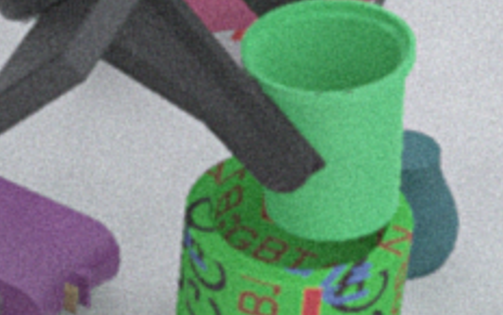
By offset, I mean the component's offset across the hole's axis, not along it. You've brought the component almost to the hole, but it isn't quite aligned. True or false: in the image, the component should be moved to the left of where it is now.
True
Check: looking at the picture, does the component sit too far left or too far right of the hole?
Too far right
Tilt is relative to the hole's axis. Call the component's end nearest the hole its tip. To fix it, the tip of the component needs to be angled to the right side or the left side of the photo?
It needs to be angled to the left side.
